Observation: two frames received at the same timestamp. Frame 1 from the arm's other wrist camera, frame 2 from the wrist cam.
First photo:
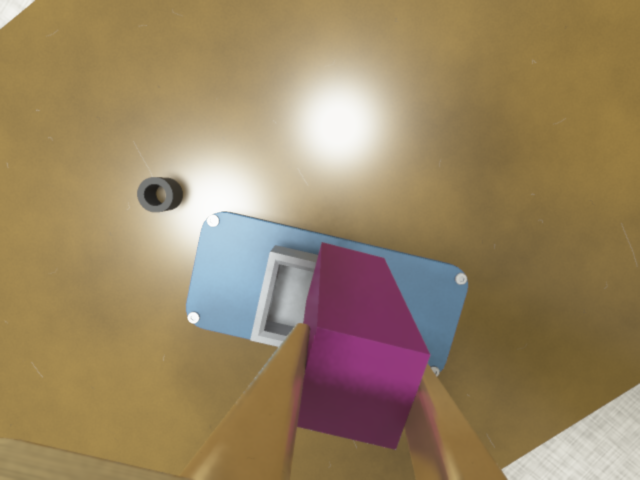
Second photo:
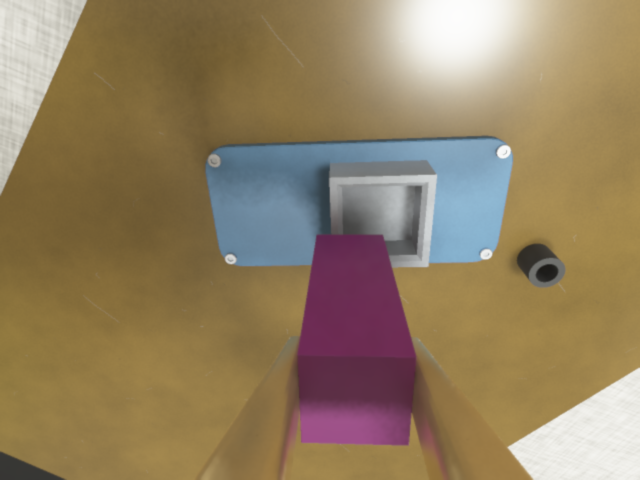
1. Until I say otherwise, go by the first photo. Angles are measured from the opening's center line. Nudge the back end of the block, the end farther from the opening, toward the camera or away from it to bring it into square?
Toward the camera

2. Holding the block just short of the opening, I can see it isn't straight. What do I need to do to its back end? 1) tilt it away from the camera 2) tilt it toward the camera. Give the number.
2

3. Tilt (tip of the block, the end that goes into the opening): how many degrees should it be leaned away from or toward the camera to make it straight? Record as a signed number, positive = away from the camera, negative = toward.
6°

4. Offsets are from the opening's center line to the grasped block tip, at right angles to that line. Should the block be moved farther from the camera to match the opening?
Yes

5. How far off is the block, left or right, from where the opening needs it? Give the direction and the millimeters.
18 mm right

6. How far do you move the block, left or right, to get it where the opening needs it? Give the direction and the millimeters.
18 mm left

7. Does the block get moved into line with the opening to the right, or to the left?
left
